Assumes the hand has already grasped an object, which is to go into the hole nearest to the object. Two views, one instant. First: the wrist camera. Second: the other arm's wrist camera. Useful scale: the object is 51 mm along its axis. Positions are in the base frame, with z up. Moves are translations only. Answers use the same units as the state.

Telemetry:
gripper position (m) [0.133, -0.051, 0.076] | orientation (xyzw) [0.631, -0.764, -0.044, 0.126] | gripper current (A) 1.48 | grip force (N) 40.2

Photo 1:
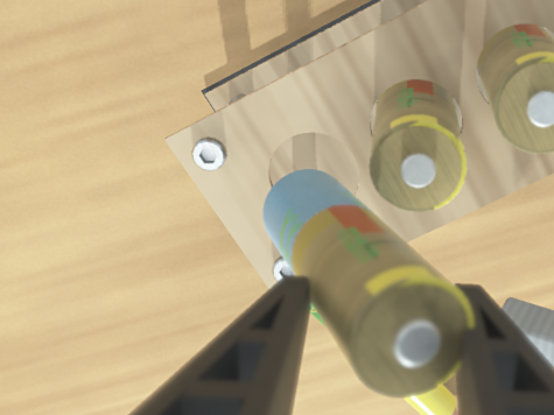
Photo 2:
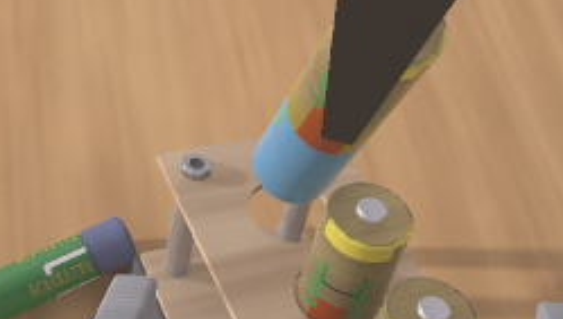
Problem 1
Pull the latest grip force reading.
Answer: 40.2 N
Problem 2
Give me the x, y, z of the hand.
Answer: [0.133, -0.051, 0.076]
